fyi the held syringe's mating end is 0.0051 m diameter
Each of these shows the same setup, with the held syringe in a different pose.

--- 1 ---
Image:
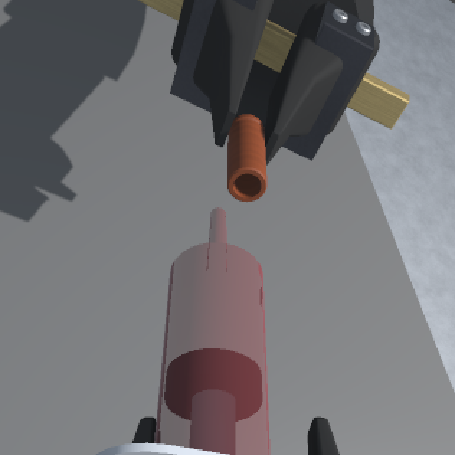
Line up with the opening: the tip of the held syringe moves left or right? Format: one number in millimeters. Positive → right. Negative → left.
7.5

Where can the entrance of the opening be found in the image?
(247, 186)

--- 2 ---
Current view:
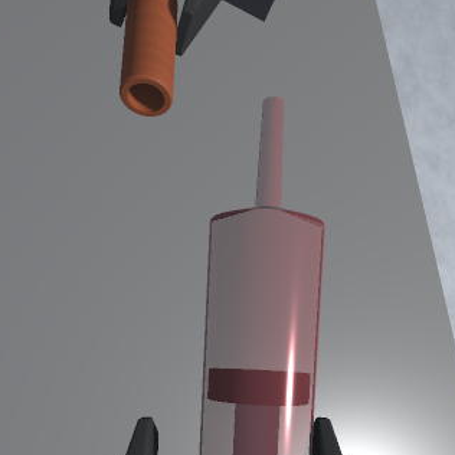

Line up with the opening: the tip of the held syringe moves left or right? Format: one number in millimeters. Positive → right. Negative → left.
-24.9

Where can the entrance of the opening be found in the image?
(146, 98)

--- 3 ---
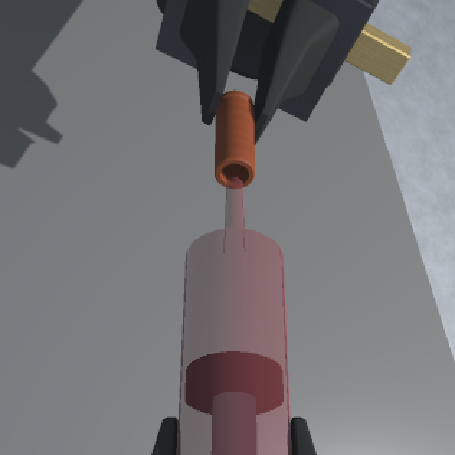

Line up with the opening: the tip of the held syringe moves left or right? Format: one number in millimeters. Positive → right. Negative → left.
0.0

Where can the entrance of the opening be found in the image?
(234, 175)

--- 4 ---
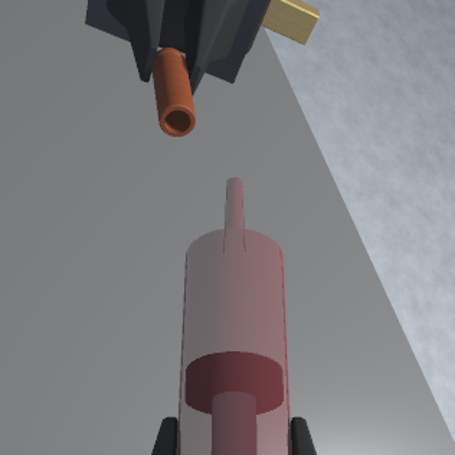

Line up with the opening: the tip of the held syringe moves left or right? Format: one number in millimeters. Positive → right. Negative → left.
-11.9

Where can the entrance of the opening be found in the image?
(177, 122)

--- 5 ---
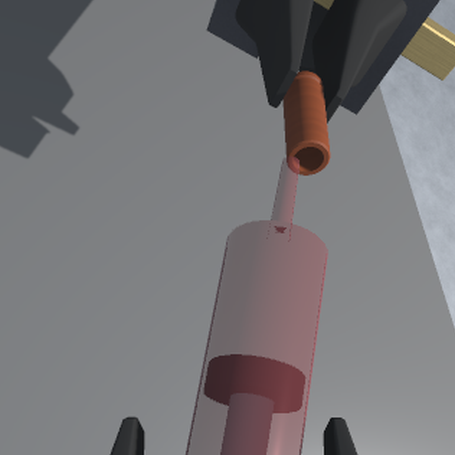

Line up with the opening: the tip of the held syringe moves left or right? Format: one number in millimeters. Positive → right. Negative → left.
4.1

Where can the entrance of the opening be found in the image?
(308, 159)

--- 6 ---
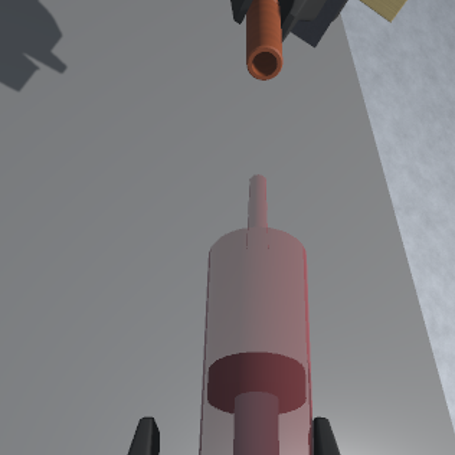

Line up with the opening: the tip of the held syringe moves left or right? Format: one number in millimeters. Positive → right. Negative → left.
2.6

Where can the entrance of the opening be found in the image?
(264, 64)

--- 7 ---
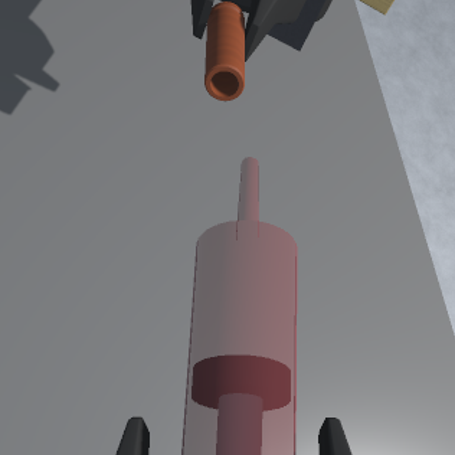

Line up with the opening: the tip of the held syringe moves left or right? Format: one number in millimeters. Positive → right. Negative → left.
-6.5

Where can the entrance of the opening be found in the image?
(224, 84)

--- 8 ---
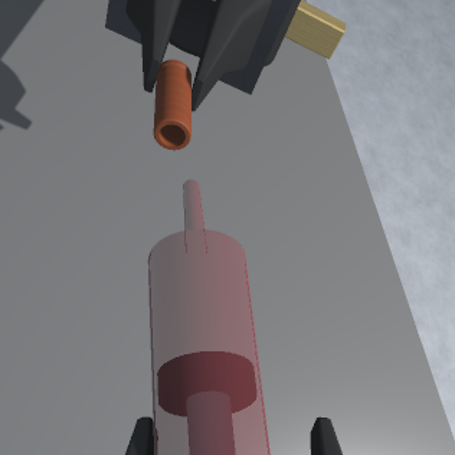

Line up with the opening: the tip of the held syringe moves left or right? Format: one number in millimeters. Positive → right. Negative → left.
-5.2

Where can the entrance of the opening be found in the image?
(172, 135)
